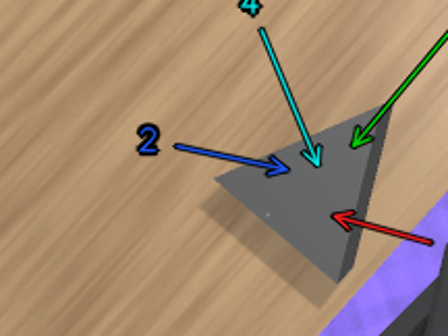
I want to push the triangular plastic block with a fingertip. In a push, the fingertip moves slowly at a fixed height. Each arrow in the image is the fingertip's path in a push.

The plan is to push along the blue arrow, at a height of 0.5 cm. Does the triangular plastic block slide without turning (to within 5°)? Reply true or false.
false
